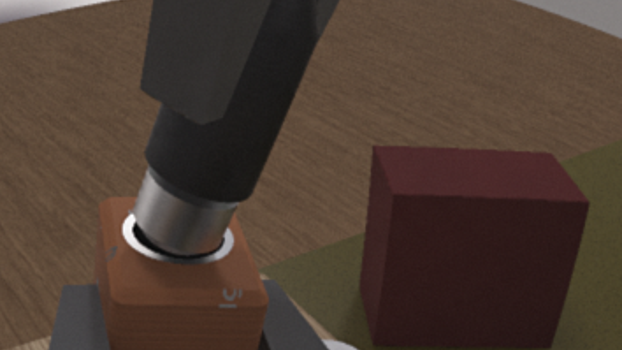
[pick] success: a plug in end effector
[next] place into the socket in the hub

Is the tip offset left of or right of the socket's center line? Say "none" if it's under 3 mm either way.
none

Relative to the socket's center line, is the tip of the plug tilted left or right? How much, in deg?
left, 13°

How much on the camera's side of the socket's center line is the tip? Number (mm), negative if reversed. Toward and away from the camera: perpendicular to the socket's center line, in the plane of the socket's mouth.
+5

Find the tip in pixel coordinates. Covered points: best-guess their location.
(172, 235)

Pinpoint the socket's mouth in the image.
(178, 233)

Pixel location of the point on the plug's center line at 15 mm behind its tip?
(201, 164)

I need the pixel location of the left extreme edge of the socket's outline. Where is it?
(132, 227)

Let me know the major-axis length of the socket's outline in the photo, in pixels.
93 px

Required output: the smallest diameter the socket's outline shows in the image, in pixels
48 px

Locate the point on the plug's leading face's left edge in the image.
(142, 224)

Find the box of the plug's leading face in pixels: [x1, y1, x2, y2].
[141, 215, 203, 255]

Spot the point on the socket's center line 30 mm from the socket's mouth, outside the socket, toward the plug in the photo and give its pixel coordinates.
(196, 81)

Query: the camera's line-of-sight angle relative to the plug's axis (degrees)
60°

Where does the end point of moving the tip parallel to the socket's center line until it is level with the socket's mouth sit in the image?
(171, 247)

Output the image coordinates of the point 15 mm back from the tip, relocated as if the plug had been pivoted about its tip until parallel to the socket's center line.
(181, 159)

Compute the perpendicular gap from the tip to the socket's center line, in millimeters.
5 mm
